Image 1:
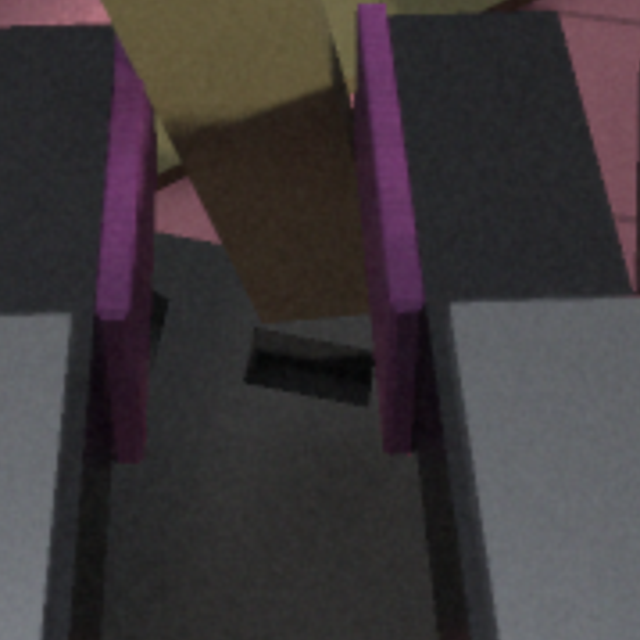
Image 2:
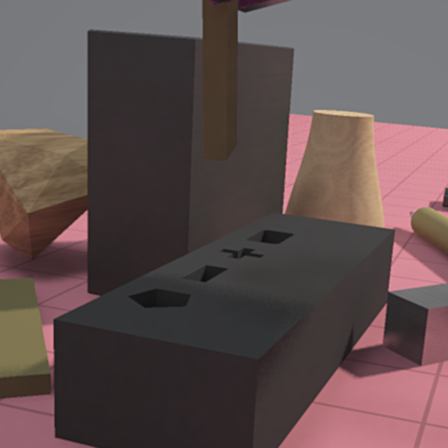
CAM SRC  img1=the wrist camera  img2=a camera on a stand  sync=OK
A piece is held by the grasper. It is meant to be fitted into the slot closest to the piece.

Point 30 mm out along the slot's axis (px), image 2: (210, 159)
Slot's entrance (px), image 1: (310, 366)
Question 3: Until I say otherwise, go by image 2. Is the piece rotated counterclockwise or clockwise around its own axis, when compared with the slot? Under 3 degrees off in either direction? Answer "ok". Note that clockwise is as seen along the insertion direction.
Counterclockwise
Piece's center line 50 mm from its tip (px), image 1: (240, 59)
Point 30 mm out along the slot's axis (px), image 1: (314, 276)
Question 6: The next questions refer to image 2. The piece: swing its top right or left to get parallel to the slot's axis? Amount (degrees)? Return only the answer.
Right, 3 degrees
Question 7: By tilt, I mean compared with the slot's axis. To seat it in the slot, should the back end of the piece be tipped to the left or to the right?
right
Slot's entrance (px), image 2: (206, 273)
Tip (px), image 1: (328, 290)
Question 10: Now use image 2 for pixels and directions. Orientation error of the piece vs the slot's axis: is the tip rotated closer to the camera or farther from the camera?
Farther
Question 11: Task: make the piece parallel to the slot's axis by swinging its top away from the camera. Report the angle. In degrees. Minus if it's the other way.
9
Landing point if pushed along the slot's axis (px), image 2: (215, 272)
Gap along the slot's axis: 31.8 mm
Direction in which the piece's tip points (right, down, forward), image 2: [-0.04, 0.91, 0.42]
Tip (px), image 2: (220, 152)
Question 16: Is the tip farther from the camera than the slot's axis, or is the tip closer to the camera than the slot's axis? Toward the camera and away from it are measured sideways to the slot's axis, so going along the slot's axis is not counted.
Farther
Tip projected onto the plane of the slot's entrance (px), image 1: (322, 385)
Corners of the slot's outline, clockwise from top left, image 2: (181, 278), (206, 264), (229, 268), (205, 282)
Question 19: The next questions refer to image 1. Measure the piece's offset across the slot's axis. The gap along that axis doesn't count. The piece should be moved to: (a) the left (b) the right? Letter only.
a
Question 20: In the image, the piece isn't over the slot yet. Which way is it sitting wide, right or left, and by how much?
Right, 1.6 mm
